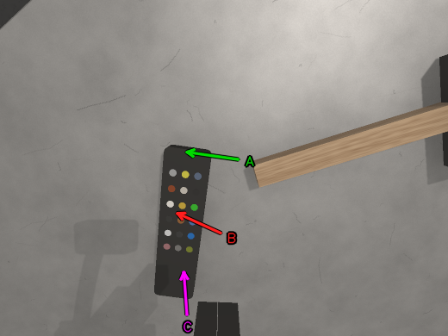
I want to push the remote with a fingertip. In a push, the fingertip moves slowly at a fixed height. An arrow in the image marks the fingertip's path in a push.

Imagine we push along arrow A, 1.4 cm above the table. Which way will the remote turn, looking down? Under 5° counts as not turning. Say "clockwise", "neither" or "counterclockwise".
counterclockwise
